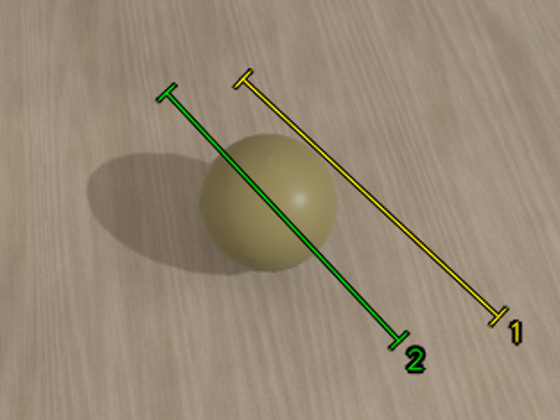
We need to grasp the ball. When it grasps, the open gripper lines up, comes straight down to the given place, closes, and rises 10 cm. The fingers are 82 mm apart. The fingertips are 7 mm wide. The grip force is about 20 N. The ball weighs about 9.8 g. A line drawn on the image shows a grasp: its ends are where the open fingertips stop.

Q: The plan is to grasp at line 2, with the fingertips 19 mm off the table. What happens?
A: It's held firmly, and lifts cleanly.
